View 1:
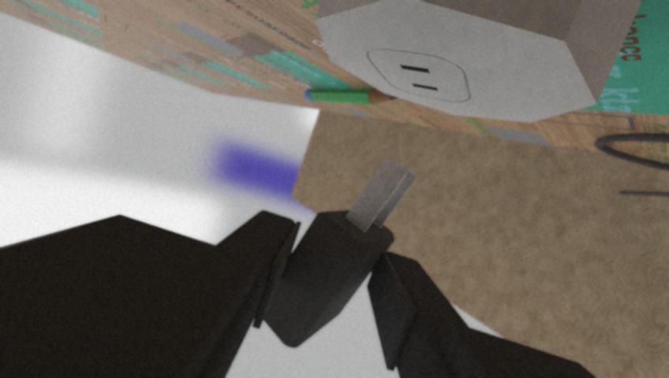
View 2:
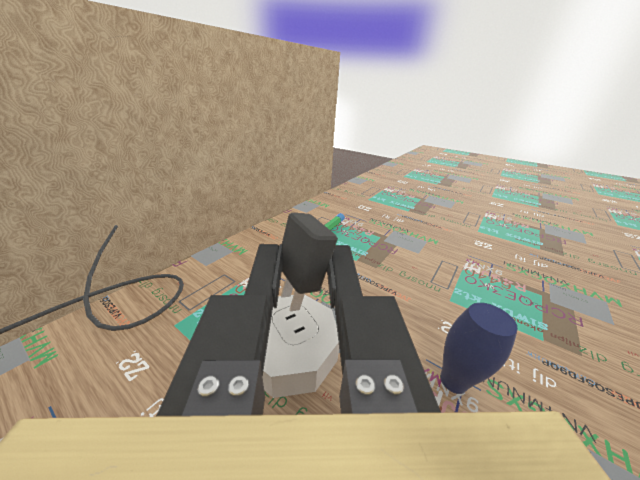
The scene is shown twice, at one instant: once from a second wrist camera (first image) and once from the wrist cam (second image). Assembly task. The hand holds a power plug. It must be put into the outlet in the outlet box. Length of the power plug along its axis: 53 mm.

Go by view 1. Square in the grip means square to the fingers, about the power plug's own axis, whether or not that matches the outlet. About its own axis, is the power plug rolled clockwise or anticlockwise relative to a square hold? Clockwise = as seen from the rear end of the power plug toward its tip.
anticlockwise
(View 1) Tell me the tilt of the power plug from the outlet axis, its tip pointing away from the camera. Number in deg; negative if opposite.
-5
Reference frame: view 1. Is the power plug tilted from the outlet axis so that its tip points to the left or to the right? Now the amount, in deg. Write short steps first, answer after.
Tip at [402, 167]
50 mm back along its center line: [305, 305]
If it were straight, that would be at [341, 335]
The difference has a component of 44.4 px to the left
At about 3.45 px/mm, that's 44.4 / 3.45 = 12.9 mm
Its rear end leans asin(12.9 / 50) = 15° that way, so its tip points to the right
Final answer: right, 15°
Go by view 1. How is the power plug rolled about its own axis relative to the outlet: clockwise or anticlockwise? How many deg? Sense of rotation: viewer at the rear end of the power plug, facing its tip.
clockwise, 2°
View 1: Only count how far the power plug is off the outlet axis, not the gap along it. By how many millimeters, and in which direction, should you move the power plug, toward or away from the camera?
5.1 mm away from the camera
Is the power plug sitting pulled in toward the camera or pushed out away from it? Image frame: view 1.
Pulled in toward the camera, 5.1 mm.
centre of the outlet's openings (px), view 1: [420, 78]
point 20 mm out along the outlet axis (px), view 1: [394, 148]
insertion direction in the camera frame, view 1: [0.32, -0.94, -0.11]
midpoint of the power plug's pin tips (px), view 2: [289, 303]
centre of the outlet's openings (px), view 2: [295, 323]
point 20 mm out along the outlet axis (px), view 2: [294, 301]
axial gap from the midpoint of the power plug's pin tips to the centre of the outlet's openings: 24.6 mm
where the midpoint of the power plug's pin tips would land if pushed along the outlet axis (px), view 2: [290, 330]
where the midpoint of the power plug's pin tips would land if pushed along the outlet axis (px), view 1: [436, 76]
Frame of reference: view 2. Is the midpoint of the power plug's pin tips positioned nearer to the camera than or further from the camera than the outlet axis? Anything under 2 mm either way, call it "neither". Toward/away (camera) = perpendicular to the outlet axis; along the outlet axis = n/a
nearer
